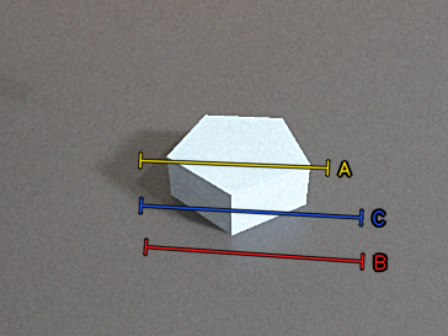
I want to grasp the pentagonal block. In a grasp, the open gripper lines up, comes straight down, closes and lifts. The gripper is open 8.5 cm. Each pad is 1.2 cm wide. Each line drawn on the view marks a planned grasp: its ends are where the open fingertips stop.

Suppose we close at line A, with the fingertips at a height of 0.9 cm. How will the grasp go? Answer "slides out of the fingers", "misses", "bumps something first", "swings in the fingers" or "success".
success
